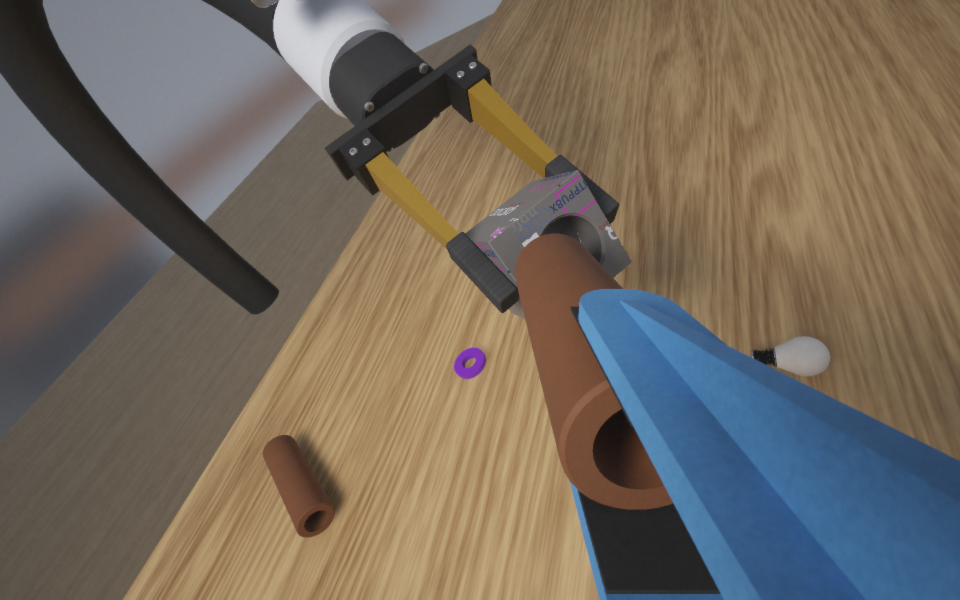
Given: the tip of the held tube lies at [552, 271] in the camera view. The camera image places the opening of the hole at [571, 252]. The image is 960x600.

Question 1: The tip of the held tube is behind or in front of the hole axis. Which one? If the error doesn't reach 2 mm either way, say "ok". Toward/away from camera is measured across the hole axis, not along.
In front
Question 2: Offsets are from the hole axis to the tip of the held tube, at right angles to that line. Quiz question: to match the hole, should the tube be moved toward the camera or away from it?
Away from it
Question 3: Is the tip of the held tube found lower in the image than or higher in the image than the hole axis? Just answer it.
Lower
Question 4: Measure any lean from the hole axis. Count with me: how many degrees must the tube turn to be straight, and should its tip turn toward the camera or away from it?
15.7 degrees, toward the camera.
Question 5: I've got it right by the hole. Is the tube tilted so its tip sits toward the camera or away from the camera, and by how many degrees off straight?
Tip away from the camera, 15.7°
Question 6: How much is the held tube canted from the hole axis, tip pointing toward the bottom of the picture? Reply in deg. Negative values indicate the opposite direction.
-13.9
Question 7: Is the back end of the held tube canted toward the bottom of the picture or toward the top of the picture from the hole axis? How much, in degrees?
13.9 deg down
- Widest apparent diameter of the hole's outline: 72 px
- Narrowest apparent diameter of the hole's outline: 63 px
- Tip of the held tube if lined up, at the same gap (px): [584, 253]
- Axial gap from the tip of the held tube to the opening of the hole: 9.8 mm
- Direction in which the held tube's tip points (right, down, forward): [0.00, -0.35, 0.94]
